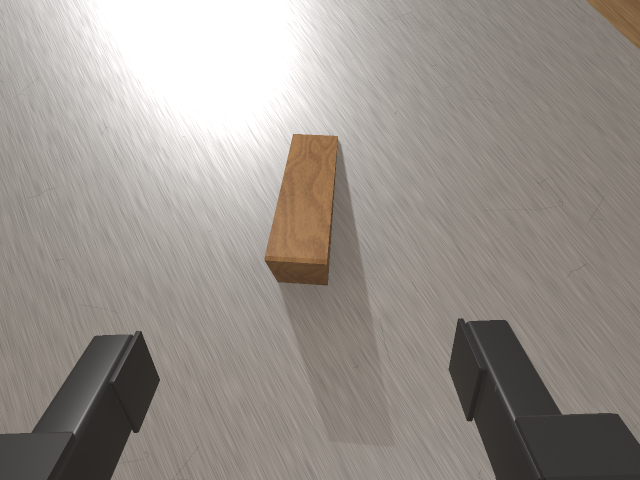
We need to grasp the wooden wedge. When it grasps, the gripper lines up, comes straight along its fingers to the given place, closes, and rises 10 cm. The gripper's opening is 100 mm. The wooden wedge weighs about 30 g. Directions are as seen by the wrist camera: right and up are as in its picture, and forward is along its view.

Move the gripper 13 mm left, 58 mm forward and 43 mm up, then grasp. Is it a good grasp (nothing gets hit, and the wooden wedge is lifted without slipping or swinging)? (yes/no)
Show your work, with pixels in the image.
Open fingertips: [175, 230] and [384, 221]
Their height above the table: 20 mm
Way in: clear.
The fingers overlap it by 34 mm from their tips.
Width at the pads: 28 mm
Once gripped, the pads press on it head-on.
Weight: about 30 g
Center of mass: [306, 217]
The pads can hold that.
Answer: yes

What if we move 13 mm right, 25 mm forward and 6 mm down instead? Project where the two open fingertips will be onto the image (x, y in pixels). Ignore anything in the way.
[210, 352] and [464, 343]

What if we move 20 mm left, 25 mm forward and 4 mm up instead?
[127, 325] and [379, 316]

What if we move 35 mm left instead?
[45, 355] and [345, 344]

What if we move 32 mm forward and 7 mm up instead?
[184, 316] and [426, 307]
